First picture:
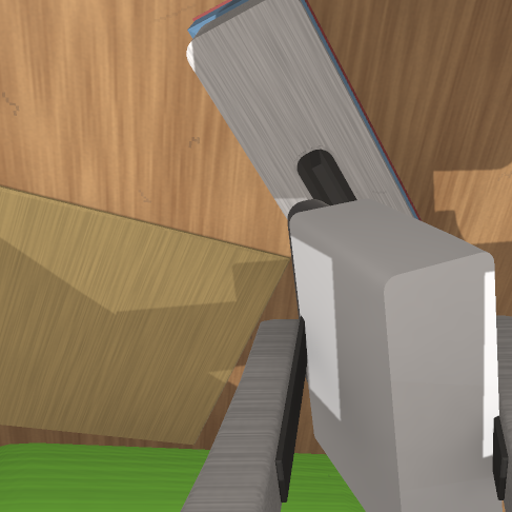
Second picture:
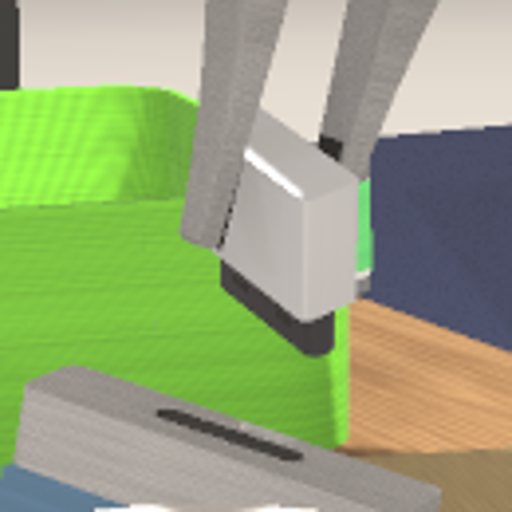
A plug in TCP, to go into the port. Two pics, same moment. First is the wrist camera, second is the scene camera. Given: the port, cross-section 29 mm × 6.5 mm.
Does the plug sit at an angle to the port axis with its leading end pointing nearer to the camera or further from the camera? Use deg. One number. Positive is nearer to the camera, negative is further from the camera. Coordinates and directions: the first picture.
-7

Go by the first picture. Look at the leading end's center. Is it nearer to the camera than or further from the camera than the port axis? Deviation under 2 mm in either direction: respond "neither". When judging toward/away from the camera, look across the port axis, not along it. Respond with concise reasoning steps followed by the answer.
The first picture: leading end at (316, 296), port at (348, 221)
The second picture: leading end at (276, 315), port at (228, 434)
Let g be the gap along the axis, d the offset away from the first picture's camera, and s the offset to the right in the first picture
s ≈ -7.0 mm
In the first picture it looks 9.2 mm out along the axis: 0.44 g + 0.9 d + 0.07 s = 9.2
In the second picture it looks 22.0 mm out along the axis: 0.94 g + 0.23 d - 0.24 s = 22.0
Solving: g = 21.6 mm, d = 0.2 mm
Answer: neither

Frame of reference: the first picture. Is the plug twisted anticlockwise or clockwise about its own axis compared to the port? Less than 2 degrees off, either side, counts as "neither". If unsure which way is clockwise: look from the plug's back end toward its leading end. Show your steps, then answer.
Across its leading end, its midline runs from (296, 301) to (336, 291)
Matched to the port, that would run from (299, 309) to (333, 283)
So it's rolled about 24° clockwise
Answer: clockwise

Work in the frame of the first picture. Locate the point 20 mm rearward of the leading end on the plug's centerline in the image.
(379, 354)

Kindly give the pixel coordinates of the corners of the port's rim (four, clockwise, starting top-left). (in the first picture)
(291, 161), (325, 143), (399, 275), (368, 291)

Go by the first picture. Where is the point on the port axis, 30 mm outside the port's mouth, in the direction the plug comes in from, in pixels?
(372, 318)

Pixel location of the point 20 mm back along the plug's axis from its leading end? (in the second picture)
(276, 221)

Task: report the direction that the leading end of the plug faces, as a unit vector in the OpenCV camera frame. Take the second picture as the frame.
[0.02, 0.82, 0.57]

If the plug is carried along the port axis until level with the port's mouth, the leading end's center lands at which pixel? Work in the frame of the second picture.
(255, 429)

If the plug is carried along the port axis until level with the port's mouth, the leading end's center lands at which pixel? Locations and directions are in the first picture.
(308, 230)

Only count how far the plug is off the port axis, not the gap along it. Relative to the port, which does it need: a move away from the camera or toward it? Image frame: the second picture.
toward

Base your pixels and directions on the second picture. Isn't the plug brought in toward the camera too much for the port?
No
